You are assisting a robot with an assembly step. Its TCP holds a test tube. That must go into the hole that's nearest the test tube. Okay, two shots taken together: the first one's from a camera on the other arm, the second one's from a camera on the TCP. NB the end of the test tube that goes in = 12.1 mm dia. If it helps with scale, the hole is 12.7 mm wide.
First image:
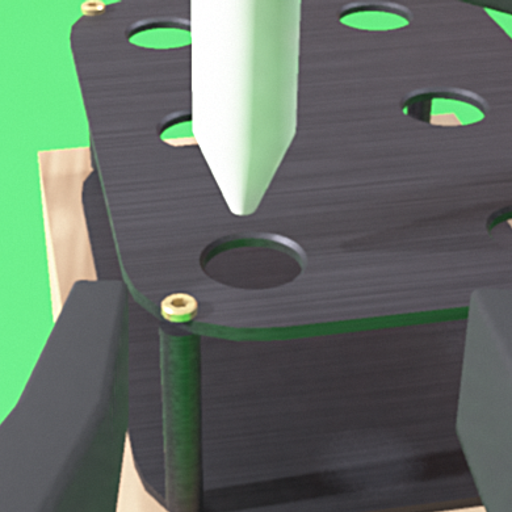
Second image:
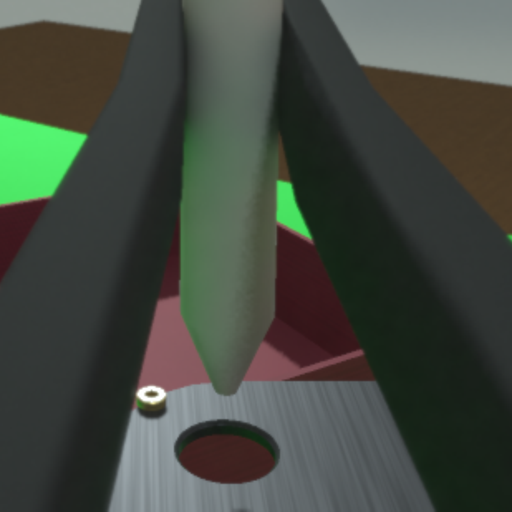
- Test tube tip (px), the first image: [243, 208]
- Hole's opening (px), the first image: [253, 259]
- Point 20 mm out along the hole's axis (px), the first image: [254, 117]
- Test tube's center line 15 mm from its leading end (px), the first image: [244, 97]
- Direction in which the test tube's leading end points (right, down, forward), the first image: [0.01, 0.82, 0.57]
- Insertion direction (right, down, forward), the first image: [0.02, 0.82, 0.57]
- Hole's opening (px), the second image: [226, 449]
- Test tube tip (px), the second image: [225, 389]
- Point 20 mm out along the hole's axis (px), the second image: [229, 305]
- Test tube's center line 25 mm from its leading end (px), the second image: [228, 206]
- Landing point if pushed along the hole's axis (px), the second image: [225, 443]
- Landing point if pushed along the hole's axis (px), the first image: [243, 261]
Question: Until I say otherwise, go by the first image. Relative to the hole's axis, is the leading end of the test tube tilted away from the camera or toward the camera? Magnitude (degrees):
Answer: 0°
